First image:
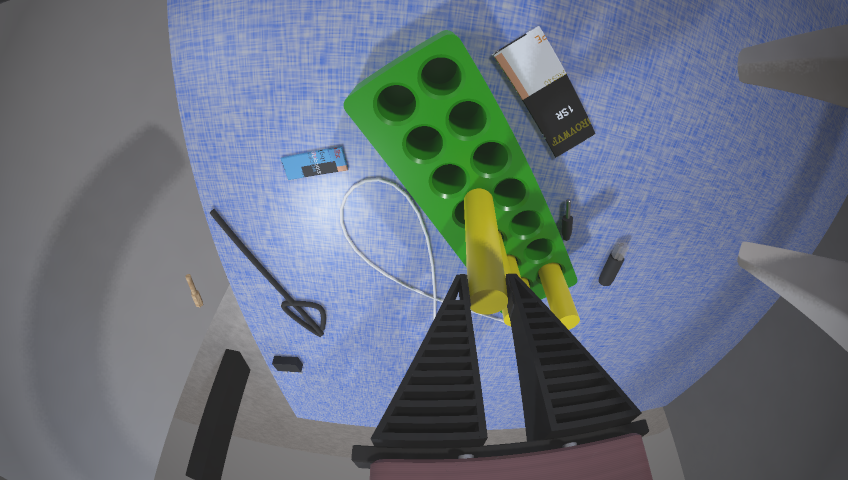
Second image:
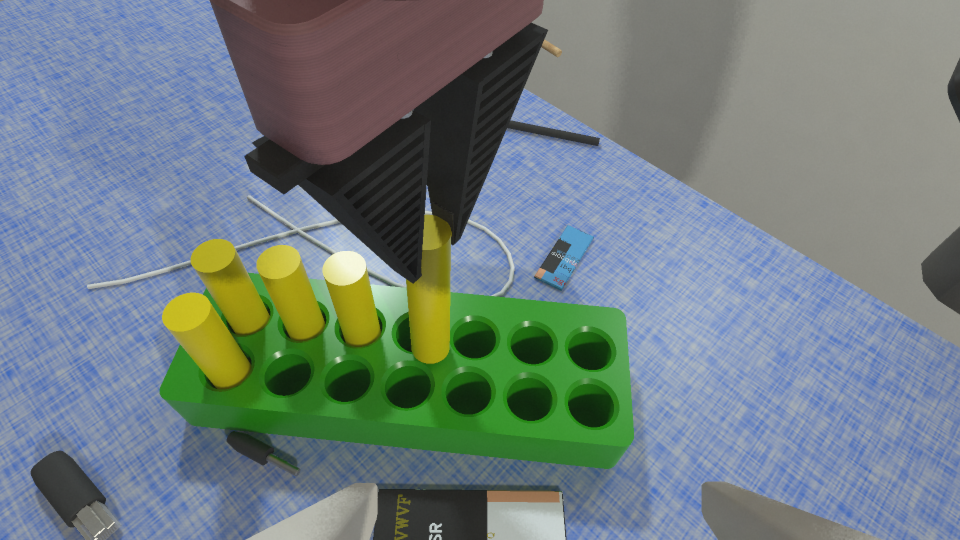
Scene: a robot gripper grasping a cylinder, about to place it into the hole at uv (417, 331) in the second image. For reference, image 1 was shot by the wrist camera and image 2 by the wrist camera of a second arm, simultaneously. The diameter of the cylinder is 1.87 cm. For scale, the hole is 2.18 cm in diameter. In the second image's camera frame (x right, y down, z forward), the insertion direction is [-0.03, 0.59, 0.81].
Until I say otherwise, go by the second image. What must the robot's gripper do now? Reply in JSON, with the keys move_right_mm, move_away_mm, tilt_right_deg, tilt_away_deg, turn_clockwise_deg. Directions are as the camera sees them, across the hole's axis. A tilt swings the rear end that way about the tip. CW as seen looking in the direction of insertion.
{"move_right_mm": -5.8, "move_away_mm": 10.8, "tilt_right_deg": -2, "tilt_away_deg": -4, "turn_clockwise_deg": 0}
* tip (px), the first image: (478, 200)
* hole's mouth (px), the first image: (471, 213)
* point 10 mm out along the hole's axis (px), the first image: (472, 222)
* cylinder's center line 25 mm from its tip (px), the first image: (481, 225)
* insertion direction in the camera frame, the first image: [0.00, -0.64, 0.77]
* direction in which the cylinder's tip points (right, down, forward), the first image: [0.07, -0.66, 0.75]
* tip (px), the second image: (430, 347)
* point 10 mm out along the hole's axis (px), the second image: (416, 321)
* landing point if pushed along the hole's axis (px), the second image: (430, 349)
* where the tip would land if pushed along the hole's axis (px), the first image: (477, 198)
